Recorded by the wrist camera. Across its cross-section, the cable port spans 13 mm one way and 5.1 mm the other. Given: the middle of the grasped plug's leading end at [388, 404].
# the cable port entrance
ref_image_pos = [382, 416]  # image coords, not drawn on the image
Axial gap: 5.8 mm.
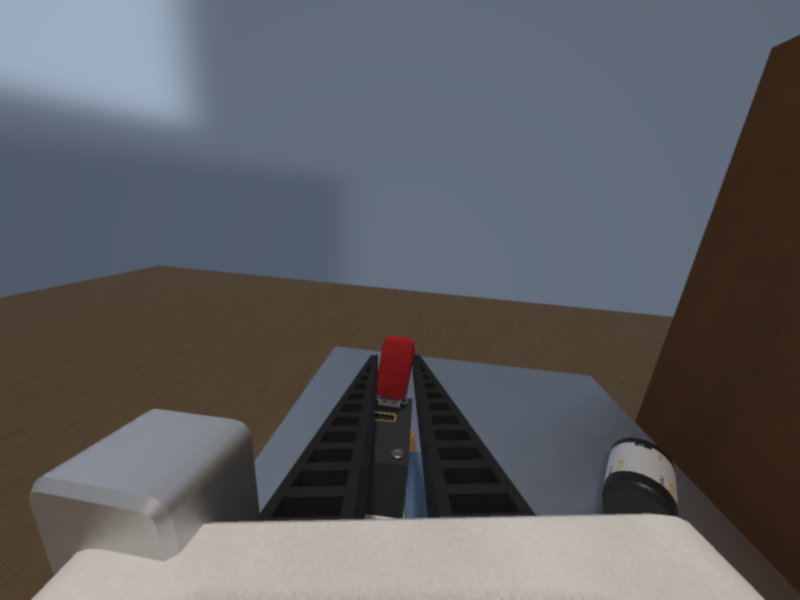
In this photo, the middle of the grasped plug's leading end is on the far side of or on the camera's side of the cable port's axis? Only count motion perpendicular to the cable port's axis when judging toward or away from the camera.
Far side

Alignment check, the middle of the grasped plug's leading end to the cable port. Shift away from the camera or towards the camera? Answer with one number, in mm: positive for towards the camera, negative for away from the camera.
4

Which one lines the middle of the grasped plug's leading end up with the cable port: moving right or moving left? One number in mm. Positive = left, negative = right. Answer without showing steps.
3

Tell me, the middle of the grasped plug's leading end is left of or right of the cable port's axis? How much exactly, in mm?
Right, 3 mm

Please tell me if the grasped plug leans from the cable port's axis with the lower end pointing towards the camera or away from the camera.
Towards

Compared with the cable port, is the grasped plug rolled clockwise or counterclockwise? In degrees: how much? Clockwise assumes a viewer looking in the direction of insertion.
Counterclockwise, 5 degrees

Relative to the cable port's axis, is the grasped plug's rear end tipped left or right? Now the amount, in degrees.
Right, 5 degrees

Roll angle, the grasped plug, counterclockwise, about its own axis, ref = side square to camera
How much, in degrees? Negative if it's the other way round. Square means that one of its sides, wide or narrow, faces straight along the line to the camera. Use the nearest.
5
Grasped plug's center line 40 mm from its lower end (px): [400, 340]
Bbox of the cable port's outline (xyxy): [370, 412, 394, 421]
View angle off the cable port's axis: 52 degrees
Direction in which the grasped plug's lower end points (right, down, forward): [-0.16, 0.96, 0.24]
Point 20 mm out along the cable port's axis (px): [385, 386]
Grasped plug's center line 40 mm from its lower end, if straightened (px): [393, 341]
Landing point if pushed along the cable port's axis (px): [388, 412]
